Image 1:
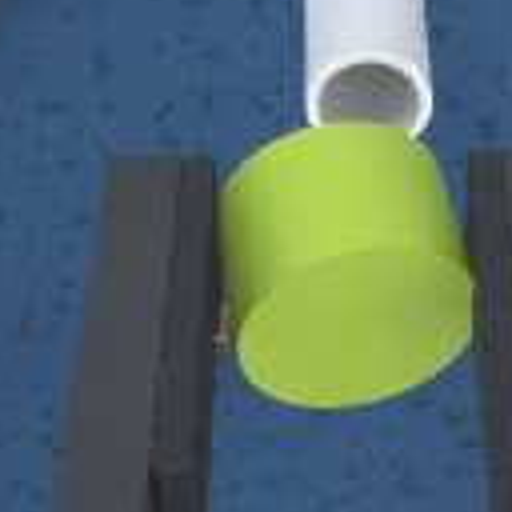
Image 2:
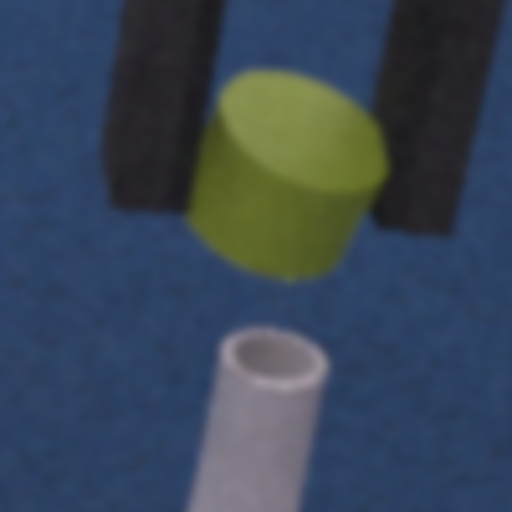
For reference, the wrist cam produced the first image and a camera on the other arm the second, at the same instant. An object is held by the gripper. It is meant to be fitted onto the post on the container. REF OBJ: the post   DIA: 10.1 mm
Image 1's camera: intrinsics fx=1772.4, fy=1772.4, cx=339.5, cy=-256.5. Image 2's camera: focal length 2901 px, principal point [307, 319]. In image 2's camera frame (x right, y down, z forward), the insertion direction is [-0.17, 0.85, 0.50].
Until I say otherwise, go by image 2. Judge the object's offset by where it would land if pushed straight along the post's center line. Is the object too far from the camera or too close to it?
Too far from the camera, by 1.1 mm.
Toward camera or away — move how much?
1.1 mm toward the camera.
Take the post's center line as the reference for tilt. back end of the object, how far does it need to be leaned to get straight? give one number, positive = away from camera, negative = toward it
+7.4°
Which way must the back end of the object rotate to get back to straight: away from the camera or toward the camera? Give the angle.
Away from the camera, 7.4°
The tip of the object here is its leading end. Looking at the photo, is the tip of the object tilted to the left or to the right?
To the left.
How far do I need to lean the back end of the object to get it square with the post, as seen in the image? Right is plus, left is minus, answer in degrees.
-12.7°
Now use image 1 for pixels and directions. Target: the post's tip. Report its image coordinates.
[369, 105]
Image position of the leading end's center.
[328, 200]
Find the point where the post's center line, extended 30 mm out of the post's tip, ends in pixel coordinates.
[382, 393]
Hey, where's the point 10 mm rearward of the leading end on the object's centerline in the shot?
[357, 315]
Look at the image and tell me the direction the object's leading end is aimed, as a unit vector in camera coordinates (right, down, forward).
[-0.20, -0.57, 0.80]
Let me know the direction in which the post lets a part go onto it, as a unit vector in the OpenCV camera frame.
[-0.01, -0.43, 0.90]
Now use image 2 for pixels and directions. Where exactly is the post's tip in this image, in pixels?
[274, 357]
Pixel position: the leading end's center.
[261, 220]
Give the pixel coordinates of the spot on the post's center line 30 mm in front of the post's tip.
[330, 77]
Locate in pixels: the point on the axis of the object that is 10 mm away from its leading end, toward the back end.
[301, 140]
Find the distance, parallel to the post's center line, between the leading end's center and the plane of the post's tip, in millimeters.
13.6 mm
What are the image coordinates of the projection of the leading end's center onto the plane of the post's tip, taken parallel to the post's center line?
[237, 343]
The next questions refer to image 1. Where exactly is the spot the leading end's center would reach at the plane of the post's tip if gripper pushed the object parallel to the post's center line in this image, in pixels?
[326, 86]
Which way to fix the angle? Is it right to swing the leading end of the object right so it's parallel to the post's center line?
Yes
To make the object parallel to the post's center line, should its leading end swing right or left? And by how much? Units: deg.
Right, 10.6°
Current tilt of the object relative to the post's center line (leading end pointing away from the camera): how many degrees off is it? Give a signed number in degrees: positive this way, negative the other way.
-10.2
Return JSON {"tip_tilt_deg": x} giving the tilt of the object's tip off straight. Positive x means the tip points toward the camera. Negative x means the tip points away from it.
{"tip_tilt_deg": 10.2}
